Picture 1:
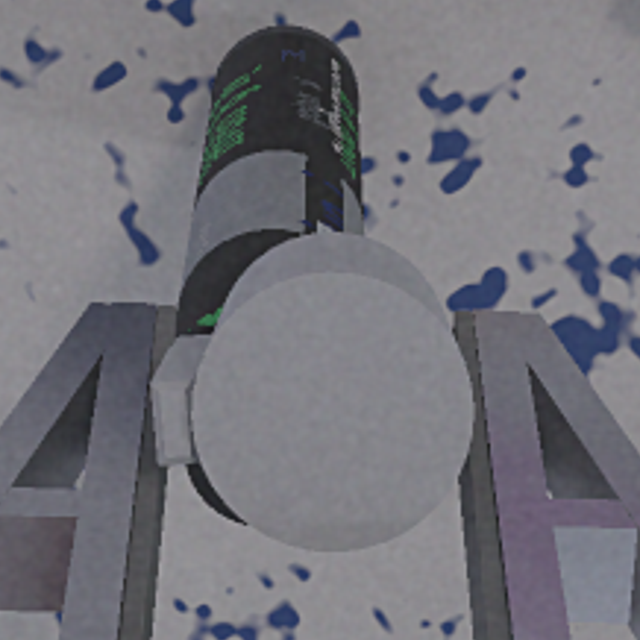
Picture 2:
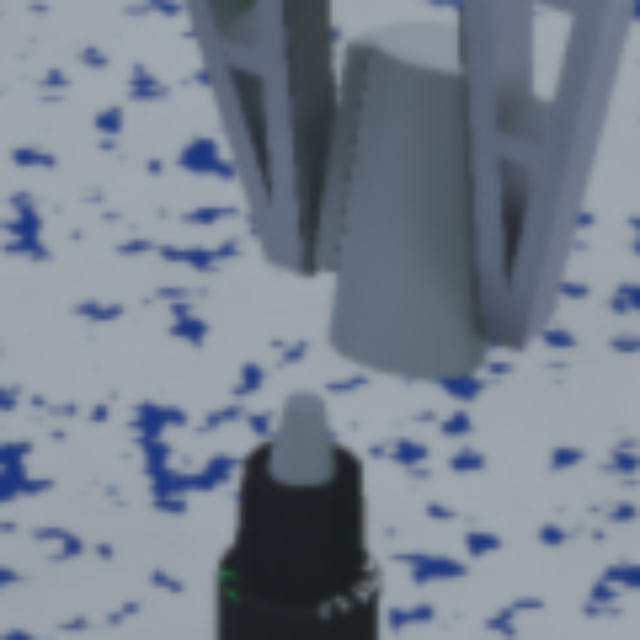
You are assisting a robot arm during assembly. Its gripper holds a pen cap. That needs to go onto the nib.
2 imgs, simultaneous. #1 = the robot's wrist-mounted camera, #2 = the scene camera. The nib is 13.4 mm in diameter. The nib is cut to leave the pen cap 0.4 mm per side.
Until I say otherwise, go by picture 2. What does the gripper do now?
Swing the pen cap's rear end 6° left and 11° to the near side, pivoting on its leading end. Move the pen cap 9.9 mm left and 7.7 mm to the near side. Then guide it straight on.
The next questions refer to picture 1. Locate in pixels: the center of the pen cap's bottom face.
[332, 347]
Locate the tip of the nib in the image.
[263, 492]
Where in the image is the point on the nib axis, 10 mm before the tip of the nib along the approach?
[260, 549]
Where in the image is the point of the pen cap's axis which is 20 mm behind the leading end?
[332, 385]
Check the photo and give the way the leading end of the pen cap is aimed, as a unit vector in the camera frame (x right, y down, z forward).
[0.01, -0.09, 1.00]
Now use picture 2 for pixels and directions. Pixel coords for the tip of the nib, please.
[305, 402]
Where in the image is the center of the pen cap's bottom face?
[406, 350]
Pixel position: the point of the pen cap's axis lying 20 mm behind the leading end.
[435, 161]
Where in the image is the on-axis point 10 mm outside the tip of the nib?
[308, 315]
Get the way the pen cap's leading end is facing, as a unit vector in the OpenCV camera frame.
[-0.13, 0.96, 0.27]
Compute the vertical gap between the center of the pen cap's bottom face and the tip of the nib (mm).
1.8
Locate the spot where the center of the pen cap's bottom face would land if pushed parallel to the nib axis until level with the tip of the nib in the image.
[406, 365]
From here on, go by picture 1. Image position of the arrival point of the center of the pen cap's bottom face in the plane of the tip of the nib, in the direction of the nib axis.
[332, 339]
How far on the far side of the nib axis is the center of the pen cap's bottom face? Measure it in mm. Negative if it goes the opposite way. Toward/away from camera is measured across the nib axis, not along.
-11.7
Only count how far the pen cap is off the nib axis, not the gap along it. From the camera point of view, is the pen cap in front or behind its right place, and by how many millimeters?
In front, 11.7 mm
